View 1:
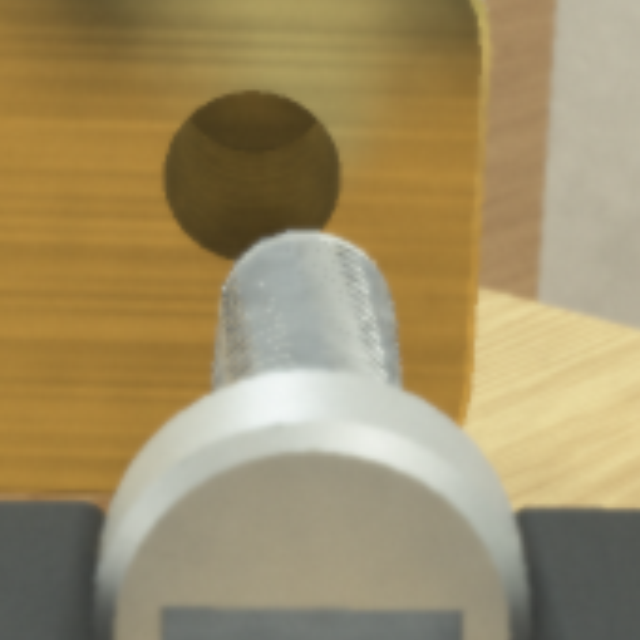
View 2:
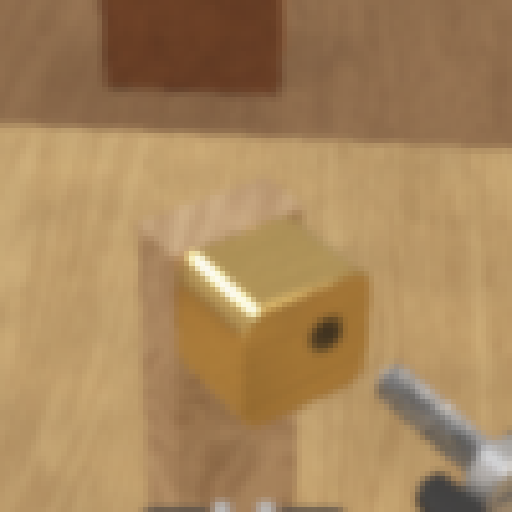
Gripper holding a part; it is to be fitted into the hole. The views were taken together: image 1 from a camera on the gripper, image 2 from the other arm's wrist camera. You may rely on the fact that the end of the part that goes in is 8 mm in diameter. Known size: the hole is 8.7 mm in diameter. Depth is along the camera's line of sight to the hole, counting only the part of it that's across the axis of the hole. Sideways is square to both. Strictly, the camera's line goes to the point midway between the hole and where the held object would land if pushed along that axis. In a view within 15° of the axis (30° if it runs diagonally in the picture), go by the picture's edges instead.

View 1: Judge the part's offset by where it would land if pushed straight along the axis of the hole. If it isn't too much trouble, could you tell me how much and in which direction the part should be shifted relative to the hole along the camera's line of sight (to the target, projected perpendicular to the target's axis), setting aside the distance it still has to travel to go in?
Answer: 1.5 mm toward the camera

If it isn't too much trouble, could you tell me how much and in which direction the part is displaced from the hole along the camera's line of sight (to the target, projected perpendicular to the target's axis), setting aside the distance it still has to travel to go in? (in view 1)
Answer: 1.5 mm away from the camera

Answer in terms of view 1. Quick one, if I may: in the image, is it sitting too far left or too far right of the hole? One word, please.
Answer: right

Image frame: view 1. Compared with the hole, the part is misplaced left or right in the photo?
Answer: Right

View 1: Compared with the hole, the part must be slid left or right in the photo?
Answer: Left
